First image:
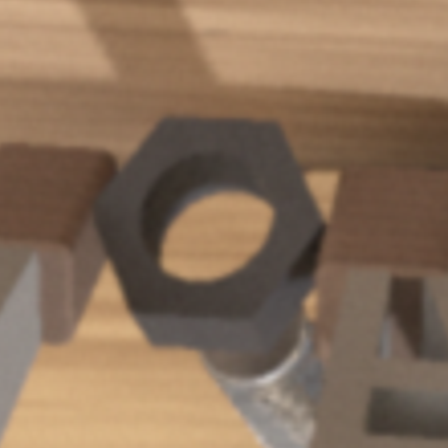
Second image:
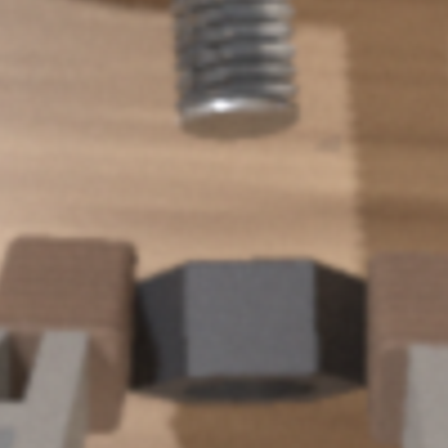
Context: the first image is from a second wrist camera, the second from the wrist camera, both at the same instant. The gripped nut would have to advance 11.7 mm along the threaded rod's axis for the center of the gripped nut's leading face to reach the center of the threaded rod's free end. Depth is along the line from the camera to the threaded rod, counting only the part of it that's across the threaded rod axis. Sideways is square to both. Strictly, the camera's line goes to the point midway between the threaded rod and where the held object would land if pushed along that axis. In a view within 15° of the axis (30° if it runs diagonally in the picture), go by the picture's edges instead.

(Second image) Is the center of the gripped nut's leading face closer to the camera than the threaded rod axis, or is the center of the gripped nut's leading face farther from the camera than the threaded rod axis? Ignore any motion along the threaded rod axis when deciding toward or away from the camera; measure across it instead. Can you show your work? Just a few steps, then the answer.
The second image: leading end at (248, 279), threaded rod at (239, 125)
The first image: leading end at (224, 252), threaded rod at (250, 328)
Let g be the gap along the axis, d the offset away from the second image's camera, and s the offset to the right in the second image
s ≈ -0.1 mm
In the second image it looks 11.9 mm out along the axis: 0.97 g + 0.26 d = 11.9
In the first image it looks 6.1 mm out along the axis: 0.37 g + 0.74 d + 0.56 s = 6.1
Solving: g = 11.6 mm, d = 2.5 mm
=> Farther
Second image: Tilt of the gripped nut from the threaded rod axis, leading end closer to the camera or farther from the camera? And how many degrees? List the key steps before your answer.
If it were straight, the gripped nut would be seen about 79° from end-on
It's seen about 79° from end-on
Its rear end leans 79 - 79 = 0°
=> 0 degrees
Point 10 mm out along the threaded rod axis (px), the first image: (225, 288)
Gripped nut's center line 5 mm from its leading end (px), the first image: (213, 230)
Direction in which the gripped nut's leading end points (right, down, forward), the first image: [0.06, 0.54, 0.84]
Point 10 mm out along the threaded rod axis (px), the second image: (247, 251)
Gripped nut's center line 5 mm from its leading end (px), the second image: (249, 344)
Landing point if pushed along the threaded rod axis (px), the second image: (239, 132)
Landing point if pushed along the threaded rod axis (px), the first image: (253, 301)
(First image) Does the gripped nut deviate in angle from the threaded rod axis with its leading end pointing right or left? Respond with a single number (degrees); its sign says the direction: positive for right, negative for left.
-2
